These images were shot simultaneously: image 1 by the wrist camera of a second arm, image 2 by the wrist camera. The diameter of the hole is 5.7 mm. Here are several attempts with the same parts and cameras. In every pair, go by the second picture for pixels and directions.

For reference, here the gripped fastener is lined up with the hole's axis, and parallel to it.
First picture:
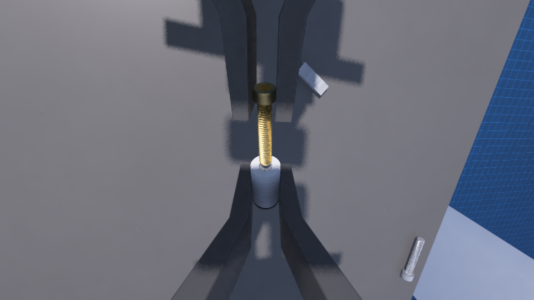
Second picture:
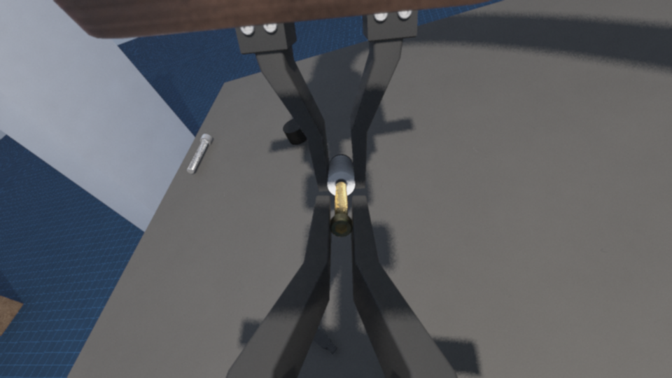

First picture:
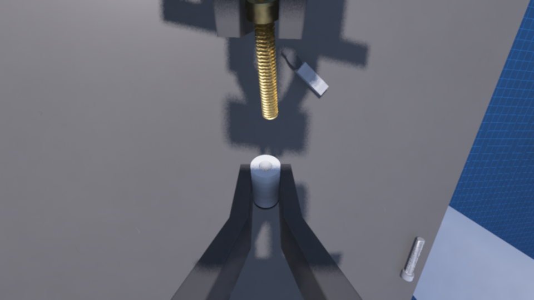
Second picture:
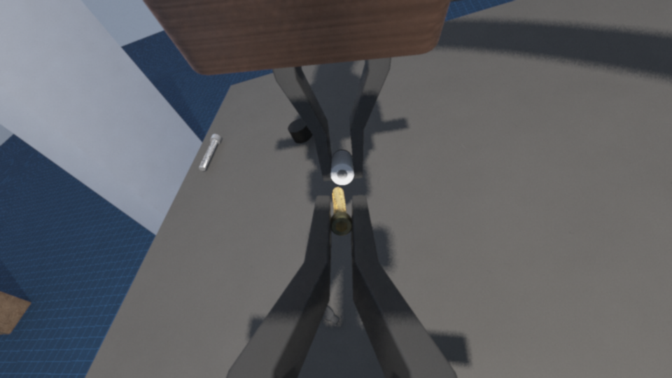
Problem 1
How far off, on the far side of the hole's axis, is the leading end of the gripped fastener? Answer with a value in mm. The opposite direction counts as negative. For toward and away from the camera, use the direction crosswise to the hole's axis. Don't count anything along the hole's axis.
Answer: -3.7

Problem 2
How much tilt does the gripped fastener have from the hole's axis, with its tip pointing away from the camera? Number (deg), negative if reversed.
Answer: 6

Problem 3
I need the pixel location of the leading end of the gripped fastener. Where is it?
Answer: (337, 192)

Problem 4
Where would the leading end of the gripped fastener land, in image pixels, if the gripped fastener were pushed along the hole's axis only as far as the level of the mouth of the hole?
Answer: (338, 168)

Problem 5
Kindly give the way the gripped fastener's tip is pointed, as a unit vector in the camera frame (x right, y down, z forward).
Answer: [-0.03, -0.34, 0.94]

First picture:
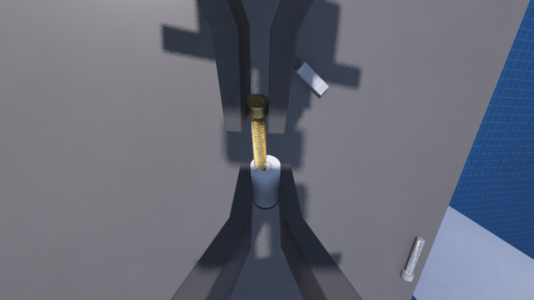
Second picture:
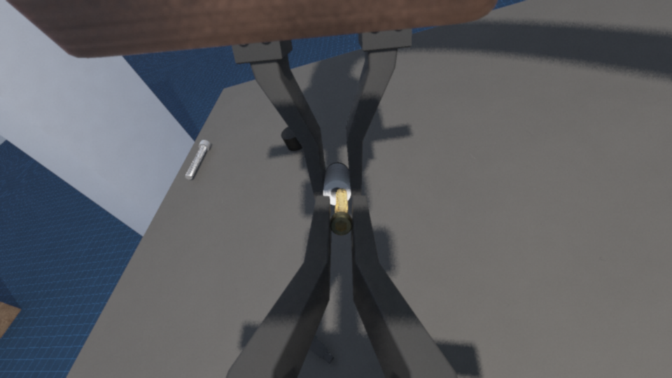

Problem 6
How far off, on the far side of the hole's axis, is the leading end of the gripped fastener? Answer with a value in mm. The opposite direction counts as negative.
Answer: -0.2

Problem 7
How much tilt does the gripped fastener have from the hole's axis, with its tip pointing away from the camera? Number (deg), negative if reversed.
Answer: 6

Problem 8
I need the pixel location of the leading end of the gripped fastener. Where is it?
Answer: (341, 193)

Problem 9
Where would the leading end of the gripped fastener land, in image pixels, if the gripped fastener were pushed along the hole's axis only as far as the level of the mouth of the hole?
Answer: (341, 192)

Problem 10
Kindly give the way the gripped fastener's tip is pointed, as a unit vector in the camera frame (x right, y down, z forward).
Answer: [0.02, -0.33, 0.95]

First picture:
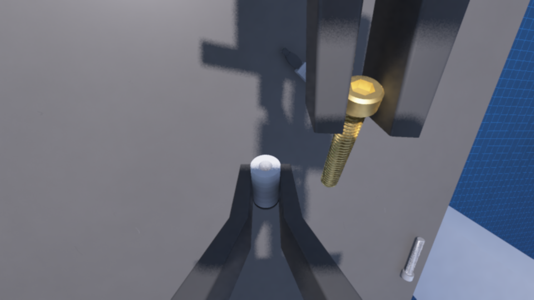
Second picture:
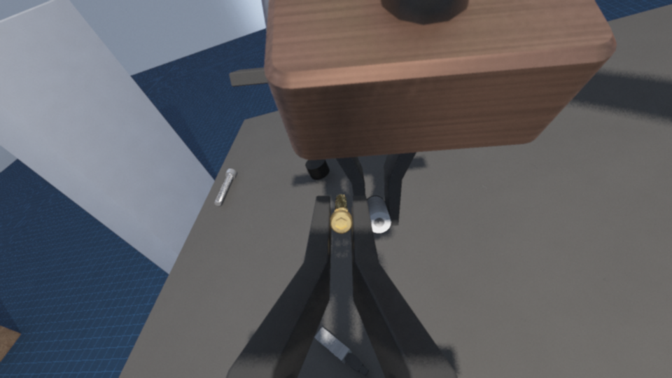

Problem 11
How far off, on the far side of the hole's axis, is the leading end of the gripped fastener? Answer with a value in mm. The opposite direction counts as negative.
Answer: -24.4

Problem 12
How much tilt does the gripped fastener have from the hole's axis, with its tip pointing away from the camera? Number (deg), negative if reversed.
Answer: 8

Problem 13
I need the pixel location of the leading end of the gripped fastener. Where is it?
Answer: (341, 199)

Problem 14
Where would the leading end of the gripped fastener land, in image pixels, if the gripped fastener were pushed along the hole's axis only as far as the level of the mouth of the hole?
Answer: (341, 184)

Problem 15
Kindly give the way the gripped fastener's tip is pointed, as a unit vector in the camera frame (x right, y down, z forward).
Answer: [0.01, -0.22, 0.98]

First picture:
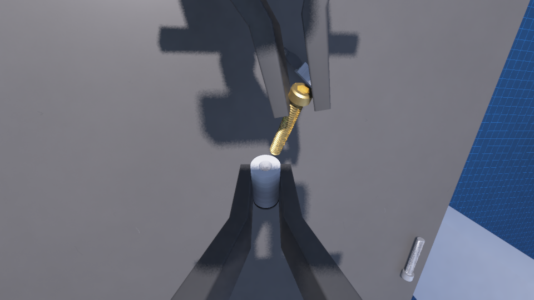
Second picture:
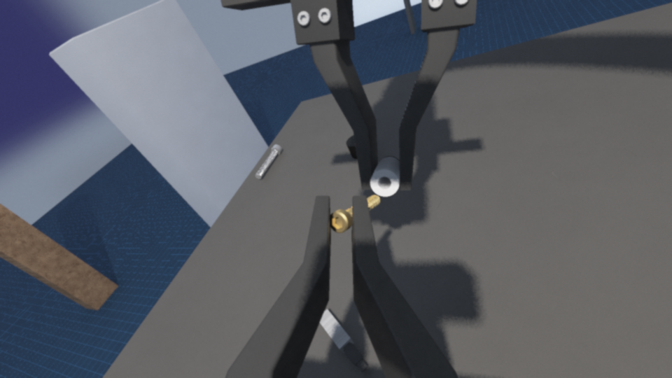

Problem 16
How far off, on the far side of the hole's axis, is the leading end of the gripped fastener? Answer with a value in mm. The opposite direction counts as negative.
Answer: 8.5

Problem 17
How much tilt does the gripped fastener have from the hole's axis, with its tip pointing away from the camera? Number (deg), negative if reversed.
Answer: 2

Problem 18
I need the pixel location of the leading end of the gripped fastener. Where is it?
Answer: (375, 200)

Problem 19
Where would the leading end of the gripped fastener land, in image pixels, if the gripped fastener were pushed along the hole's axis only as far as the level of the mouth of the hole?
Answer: (375, 199)

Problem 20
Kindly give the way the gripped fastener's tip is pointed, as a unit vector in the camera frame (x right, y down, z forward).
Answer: [0.50, -0.21, 0.84]

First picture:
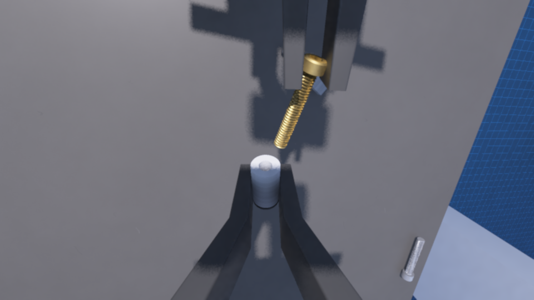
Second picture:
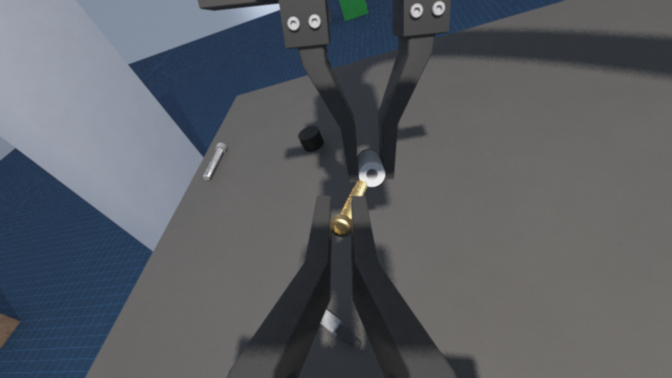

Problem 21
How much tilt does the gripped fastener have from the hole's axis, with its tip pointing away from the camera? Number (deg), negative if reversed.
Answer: -3

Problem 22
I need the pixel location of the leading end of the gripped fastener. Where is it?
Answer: (361, 184)

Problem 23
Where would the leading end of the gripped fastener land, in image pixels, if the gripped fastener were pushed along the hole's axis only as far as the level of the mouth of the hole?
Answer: (360, 175)

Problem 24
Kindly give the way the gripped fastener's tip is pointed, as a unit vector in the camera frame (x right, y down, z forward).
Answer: [0.30, -0.48, 0.83]
